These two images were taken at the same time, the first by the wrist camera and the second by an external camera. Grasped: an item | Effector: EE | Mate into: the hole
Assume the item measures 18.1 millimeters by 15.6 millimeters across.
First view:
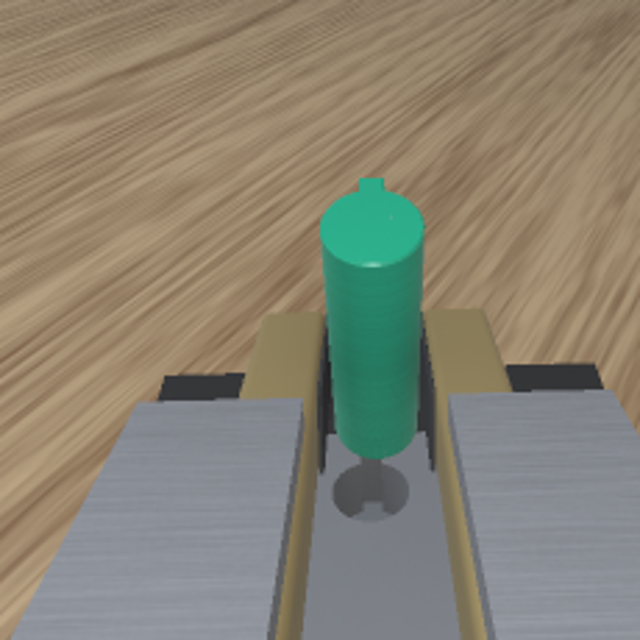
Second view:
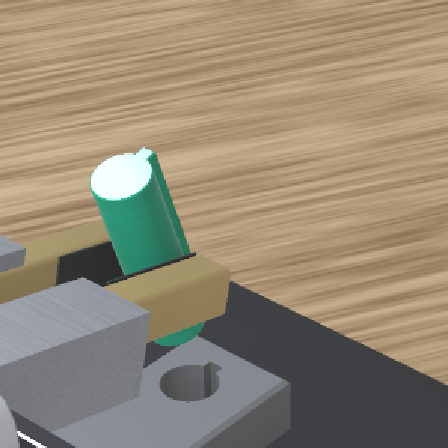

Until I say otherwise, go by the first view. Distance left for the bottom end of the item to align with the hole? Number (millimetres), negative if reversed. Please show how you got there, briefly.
Lower end at (376, 422), hole at (370, 491)
Gap along the axis ≈ 23.4 mm
Pushed straight in, it lands at (379, 512)
Its miss has a component of 8.1 px right
Scale that way ≈ 4.91 px/mm
Offset = 8.1 / 4.91 = 1.6 mm
Final answer: 1.6
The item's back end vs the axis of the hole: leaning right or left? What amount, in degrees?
0°
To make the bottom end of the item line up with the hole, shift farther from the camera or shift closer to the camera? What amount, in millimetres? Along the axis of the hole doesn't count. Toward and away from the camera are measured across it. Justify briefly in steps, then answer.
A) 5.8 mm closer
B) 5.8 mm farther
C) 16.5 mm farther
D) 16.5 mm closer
The first view: lower end at (376, 422), hole at (370, 491)
The second view: lower end at (175, 323), hole at (189, 383)
Let g be the gap along the axis, d the offset away from the first view's camera, and s the offset to the right in the first view
s ≈ 1.6 mm
In the first view it looks 12.2 mm out along the axis: 0.7 g + 0.71 d = 12.2
In the second view it looks -2.8 mm across the axis (right is positive): 0.69 d + 0.73 s = -2.8
Solving: g = 23.3 mm, d = -5.8 mm
Final answer: B
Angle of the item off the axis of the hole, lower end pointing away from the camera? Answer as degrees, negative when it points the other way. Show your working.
If it were straight, the item would be seen about 48° from end-on
It's seen about 31° from end-on
Its back end leans 48 - 31 = 17° closer to the camera, so its lower end points farther from the camera
Final answer: 17
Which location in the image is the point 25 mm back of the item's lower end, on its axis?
(374, 343)
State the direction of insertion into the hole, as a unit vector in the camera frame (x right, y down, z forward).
[0.02, 0.90, 0.43]
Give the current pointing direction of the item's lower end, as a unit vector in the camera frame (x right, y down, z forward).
[0.00, 0.73, 0.68]
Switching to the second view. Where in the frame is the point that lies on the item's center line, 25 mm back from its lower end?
(151, 258)
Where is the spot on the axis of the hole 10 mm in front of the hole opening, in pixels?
(188, 352)
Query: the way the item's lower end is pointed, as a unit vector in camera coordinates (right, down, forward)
[0.20, 0.69, 0.70]
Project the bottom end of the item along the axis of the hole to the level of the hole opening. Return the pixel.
(179, 396)
